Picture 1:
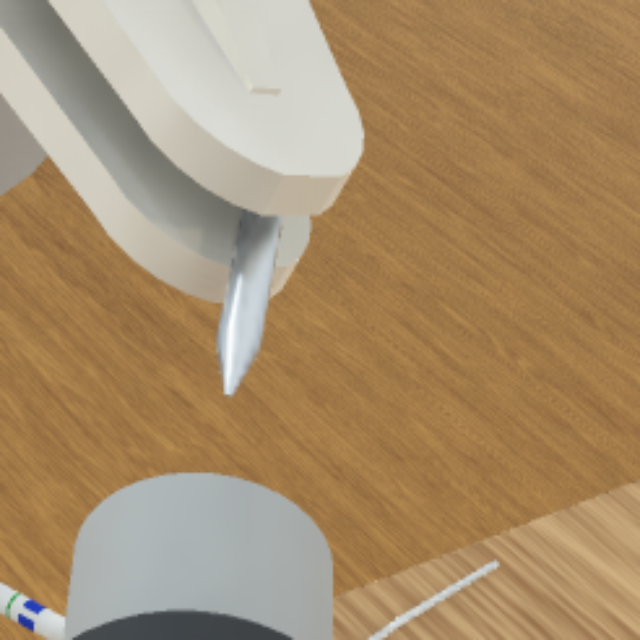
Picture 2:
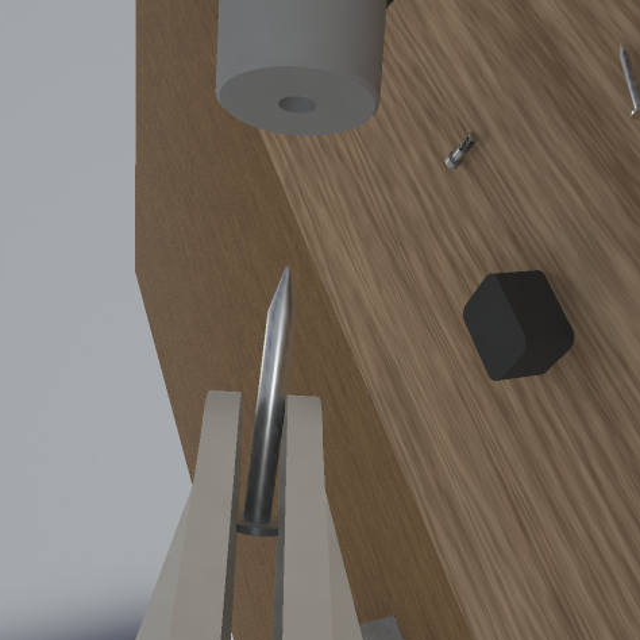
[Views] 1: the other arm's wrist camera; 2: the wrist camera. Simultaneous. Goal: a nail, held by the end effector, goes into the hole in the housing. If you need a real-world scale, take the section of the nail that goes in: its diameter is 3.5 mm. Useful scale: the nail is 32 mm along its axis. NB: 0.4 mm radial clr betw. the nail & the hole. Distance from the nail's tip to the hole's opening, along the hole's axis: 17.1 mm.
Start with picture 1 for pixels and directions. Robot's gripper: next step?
Swing the nail's back end 5.4° to the left and 2.1° away from the viewer, pivoting on its tip. Shift the nail 1 mm to the left. Then slide it straight in.
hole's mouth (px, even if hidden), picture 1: (204, 567)
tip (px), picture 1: (228, 396)
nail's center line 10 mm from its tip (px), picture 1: (245, 303)
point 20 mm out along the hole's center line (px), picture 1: (217, 364)
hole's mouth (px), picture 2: (297, 105)
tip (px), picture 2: (288, 266)
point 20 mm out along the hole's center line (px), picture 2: (287, 291)
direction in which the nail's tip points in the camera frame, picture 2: [0.13, -0.97, -0.21]
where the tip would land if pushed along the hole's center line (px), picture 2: (297, 109)
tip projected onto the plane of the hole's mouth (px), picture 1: (217, 572)
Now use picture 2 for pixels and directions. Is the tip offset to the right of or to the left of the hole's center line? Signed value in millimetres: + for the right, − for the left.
0
